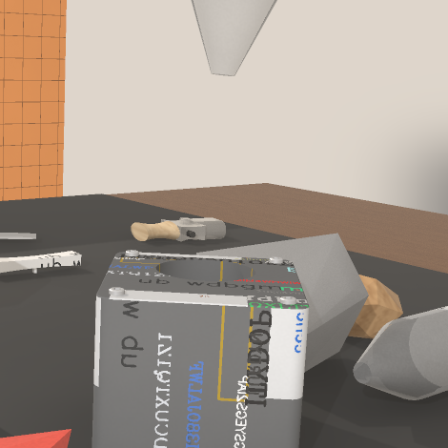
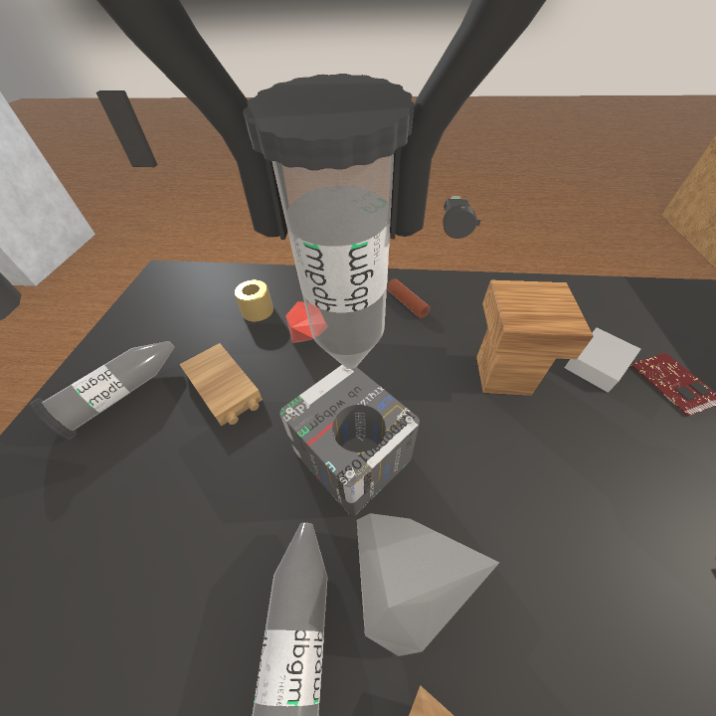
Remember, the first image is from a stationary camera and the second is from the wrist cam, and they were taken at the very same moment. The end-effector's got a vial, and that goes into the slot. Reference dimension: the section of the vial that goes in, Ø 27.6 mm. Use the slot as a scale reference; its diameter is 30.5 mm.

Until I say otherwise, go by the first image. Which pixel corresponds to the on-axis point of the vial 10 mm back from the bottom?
[227, 40]

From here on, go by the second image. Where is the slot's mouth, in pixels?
[358, 427]

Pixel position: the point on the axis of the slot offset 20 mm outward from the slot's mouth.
[358, 408]

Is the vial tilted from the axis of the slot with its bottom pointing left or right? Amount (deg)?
1° right

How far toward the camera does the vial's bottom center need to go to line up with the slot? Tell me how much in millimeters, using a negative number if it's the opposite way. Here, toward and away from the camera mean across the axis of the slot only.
-0.5

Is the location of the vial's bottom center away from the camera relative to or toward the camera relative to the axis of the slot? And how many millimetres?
0.5 mm toward

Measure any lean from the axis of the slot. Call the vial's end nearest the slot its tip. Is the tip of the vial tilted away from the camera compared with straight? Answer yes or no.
yes

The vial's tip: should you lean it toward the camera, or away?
toward

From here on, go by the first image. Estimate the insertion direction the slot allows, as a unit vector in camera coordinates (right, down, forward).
[-0.03, 0.98, 0.20]

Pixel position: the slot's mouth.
[205, 269]

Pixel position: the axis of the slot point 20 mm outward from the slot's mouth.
[208, 205]

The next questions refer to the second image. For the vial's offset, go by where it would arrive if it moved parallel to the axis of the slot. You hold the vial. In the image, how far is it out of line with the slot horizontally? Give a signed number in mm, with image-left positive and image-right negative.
+2.4 mm

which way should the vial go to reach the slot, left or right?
right

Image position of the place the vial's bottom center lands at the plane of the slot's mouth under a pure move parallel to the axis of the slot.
[354, 428]

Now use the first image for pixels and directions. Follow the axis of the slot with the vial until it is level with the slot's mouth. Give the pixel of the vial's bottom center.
[212, 271]

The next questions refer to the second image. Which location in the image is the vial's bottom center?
[350, 362]

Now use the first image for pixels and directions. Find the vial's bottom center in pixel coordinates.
[222, 74]

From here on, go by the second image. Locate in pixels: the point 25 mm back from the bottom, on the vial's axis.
[347, 324]

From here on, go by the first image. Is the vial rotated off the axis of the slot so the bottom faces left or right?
left

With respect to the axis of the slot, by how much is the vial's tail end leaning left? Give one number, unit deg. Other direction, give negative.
-4
